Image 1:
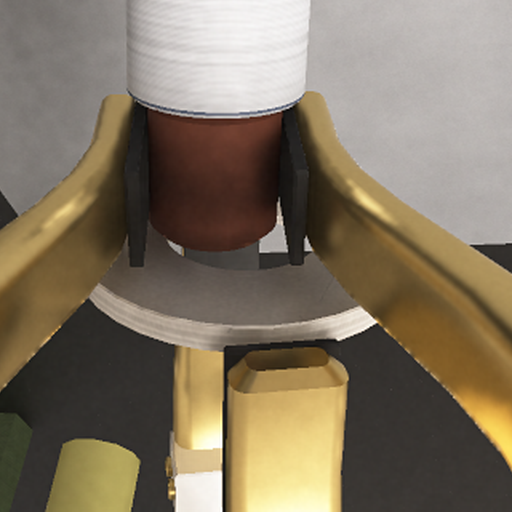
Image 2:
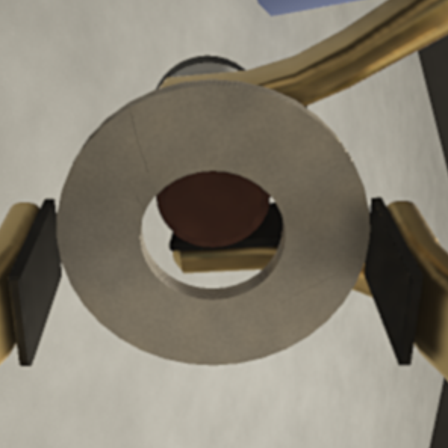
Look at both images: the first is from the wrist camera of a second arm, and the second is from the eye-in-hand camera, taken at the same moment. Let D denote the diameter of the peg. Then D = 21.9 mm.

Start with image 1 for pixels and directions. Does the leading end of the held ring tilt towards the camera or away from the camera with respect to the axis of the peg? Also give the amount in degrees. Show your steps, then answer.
Leading end at (242, 230)
10 mm back along its center line: (241, 281)
If it were straight, that would be at (240, 281)
The difference has a component of 0.5 px away from the camera
At about 2.88 px/mm, that's 0.5 / 2.88 = 0.2 mm
Its rear end leans asin(0.2 / 10) = 1° that way, so its leading end points towards the camera
Answer: 1° towards
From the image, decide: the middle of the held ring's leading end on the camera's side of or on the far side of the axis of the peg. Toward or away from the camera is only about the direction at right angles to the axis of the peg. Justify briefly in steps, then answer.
Image 1: leading end at (242, 230), peg at (212, 227)
Image 2: leading end at (212, 227), peg at (213, 199)
Let g be the gap along the axis, d the offset away from image 1's camera, and s the offset to the right in image 1
s ≈ 5.1 mm
In image 1 it looks 0.5 mm out along the axis: 0.9 g - 0.45 d + 0.01 s = 0.5
In image 2 it looks -0.5 mm across the axis (right is positive): -1.0 d + 0.1 s = -0.5
Solving: g = 1.0 mm, d = 1.0 mm
Answer: far side
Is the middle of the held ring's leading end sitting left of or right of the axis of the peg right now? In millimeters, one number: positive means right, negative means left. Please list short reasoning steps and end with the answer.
Leading end at (242, 230), peg at (212, 227)
Gap along the axis ≈ 1.1 mm
Pushed straight on, it lands at (242, 225)
Its miss has a component of 29.6 px right
Scale that way ≈ 5.81 px/mm
Offset = 29.6 / 5.81 = 5.1 mm
Answer: 5.1
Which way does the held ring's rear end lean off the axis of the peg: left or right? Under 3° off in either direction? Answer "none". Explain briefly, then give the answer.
Leading end at (242, 230)
10 mm back along its center line: (241, 281)
If it were straight, that would be at (240, 281)
The difference has a component of 0.8 px right
At about 5.65 px/mm, that's 0.8 / 5.65 = 0.1 mm
Its rear end leans asin(0.1 / 10) = 1° that way, so its leading end points left
Answer: none
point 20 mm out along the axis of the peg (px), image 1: (210, 327)
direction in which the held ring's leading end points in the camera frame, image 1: [0.00, -0.94, -0.35]
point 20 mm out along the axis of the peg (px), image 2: (216, 247)
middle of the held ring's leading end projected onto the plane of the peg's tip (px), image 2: (212, 225)
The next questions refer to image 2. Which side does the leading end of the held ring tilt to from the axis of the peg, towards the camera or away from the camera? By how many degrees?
1° towards
